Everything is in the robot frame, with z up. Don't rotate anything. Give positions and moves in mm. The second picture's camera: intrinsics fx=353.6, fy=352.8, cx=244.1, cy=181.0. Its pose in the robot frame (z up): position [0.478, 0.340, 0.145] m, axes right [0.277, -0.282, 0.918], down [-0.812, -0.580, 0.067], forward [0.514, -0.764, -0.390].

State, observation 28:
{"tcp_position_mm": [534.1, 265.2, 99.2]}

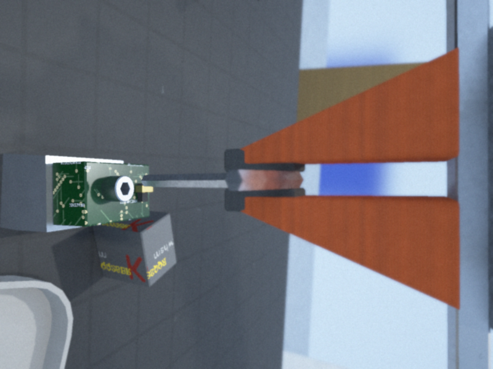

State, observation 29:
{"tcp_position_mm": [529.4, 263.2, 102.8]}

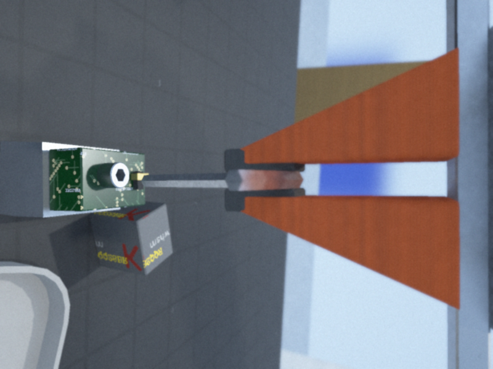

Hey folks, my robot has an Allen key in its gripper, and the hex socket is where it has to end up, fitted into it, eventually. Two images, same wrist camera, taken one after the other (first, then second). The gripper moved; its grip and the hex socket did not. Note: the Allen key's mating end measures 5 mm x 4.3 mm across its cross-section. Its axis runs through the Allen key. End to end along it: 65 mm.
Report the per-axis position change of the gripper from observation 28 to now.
[-4.7, -2.0, 3.6]
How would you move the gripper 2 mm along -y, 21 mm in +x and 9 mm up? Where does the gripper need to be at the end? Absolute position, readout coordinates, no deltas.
[550.4, 261.2, 111.8]
